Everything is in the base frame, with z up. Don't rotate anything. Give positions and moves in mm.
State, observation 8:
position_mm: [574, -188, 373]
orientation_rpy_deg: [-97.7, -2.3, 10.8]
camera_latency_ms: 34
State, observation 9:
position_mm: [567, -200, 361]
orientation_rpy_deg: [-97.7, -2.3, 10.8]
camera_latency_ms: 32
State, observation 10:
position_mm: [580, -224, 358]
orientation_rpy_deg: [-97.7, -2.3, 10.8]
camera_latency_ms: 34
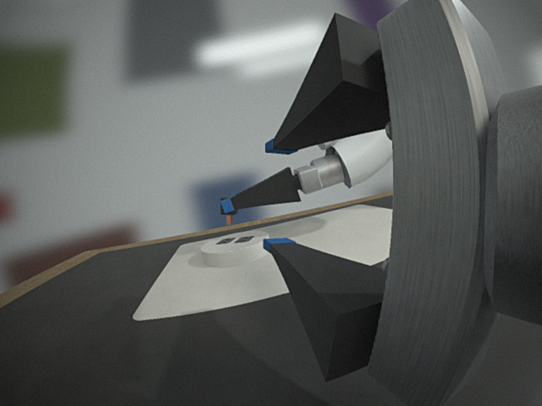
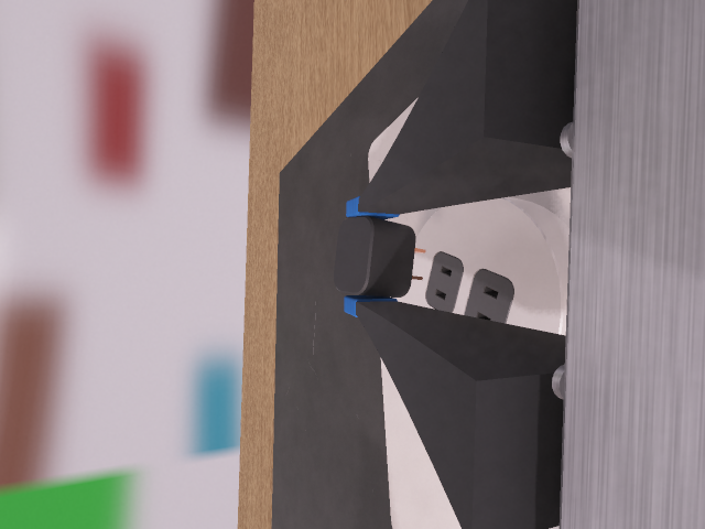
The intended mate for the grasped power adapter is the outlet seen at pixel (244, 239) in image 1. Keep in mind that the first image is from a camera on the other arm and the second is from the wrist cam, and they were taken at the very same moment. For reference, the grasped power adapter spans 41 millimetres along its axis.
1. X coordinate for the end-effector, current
580

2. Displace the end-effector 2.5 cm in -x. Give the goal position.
[555, -224, 358]
